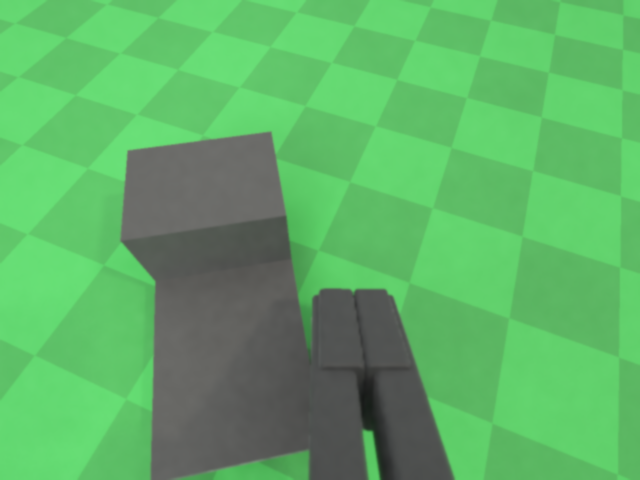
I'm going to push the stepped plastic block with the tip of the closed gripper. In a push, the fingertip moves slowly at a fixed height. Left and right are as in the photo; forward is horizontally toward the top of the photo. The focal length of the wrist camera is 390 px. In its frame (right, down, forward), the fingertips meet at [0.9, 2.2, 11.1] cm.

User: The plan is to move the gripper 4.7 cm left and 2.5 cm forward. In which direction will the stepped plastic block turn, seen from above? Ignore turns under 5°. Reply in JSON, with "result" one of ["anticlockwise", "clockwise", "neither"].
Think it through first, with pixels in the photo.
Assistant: The push goes from [351, 316] to [198, 241].
In the photo, it goes mostly left.
The center of mass is at [222, 261]. Projected to the push's height, it's at [215, 246].
The push's line passes through the center of mass.
Pushing left, through the center of mass, slides it with almost no turn.
Answer: {"result": "neither"}
